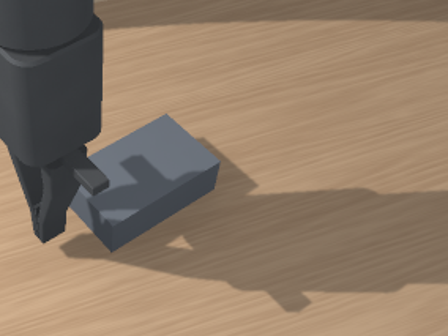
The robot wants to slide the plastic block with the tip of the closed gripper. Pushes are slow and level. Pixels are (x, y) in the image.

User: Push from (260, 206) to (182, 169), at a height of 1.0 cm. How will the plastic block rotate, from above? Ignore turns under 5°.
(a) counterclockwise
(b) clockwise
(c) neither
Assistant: a
